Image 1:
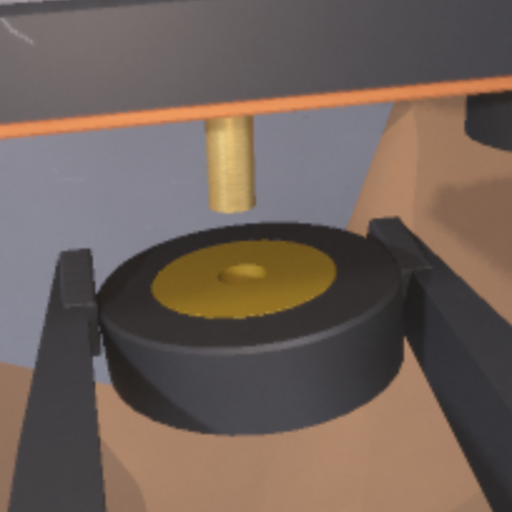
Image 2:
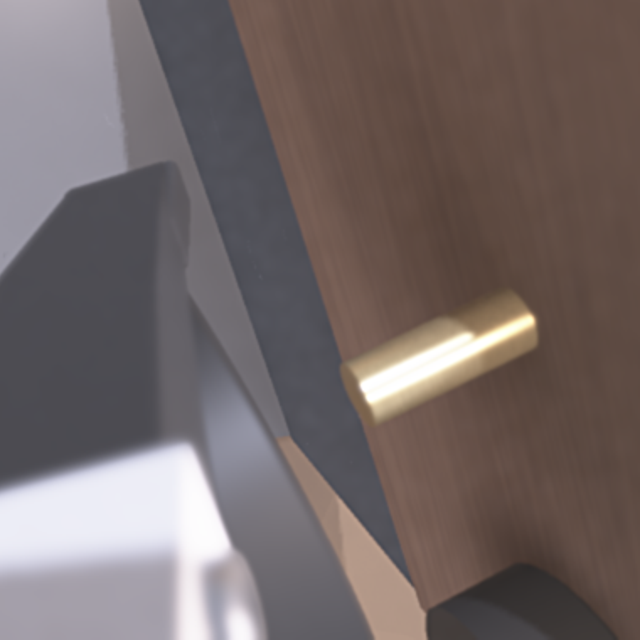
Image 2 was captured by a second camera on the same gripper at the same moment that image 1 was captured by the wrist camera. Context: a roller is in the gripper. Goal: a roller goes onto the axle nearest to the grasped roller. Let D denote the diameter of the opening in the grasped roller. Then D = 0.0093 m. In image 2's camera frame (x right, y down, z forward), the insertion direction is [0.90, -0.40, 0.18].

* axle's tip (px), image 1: (232, 206)
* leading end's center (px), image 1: (241, 274)
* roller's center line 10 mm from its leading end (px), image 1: (247, 321)
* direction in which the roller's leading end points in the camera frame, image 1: [-0.17, -0.93, -0.34]
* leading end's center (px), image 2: (260, 453)
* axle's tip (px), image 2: (357, 395)
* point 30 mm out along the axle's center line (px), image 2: (132, 504)
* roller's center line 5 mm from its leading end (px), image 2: (223, 473)
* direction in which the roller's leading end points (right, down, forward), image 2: [0.88, -0.46, 0.12]
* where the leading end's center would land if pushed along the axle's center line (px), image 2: (360, 404)
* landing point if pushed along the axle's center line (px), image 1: (239, 205)
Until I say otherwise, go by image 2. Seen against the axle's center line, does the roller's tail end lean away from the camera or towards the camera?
away
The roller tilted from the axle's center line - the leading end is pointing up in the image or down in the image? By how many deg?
3° up
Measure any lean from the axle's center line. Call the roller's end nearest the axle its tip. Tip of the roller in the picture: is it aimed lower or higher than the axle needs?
higher
